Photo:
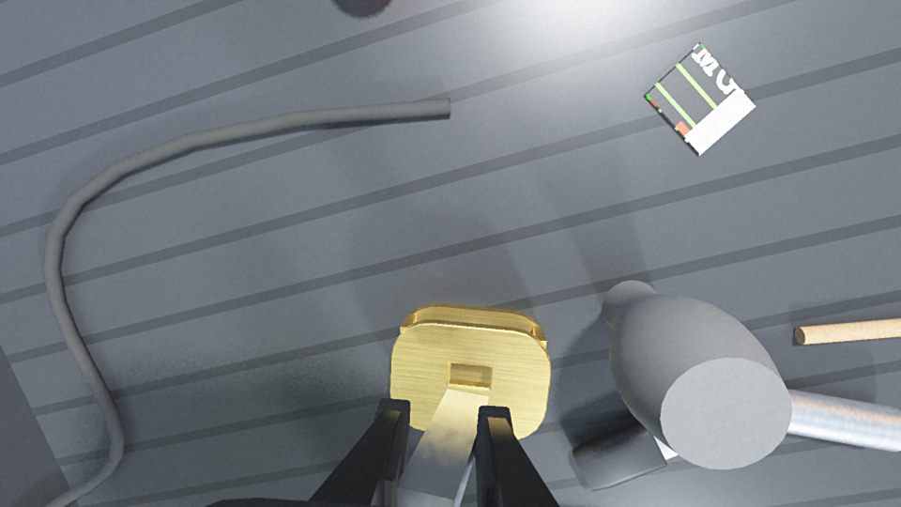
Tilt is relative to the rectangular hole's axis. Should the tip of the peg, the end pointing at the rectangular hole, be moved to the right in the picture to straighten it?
No
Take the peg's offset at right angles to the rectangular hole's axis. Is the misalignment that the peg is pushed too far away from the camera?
Yes
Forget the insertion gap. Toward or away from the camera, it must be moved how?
Toward the camera
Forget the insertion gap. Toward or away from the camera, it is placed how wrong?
Too far away from the camera
